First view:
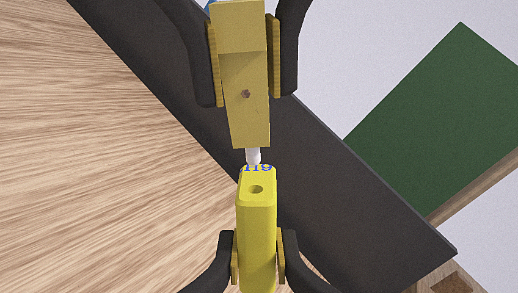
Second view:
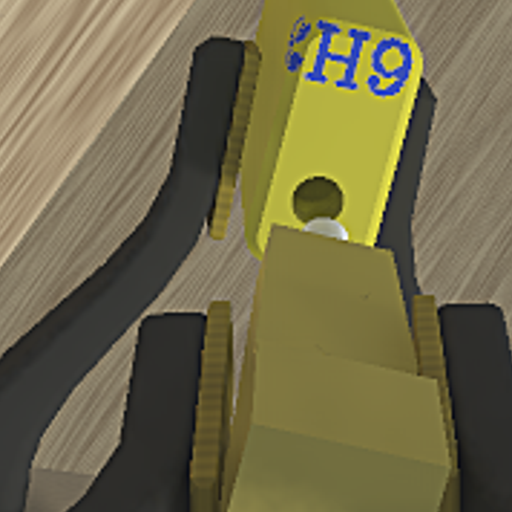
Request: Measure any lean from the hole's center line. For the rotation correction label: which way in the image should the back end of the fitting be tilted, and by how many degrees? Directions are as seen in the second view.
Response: Right, 4°
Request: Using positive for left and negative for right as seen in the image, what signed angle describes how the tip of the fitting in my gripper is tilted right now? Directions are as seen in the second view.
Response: -4°
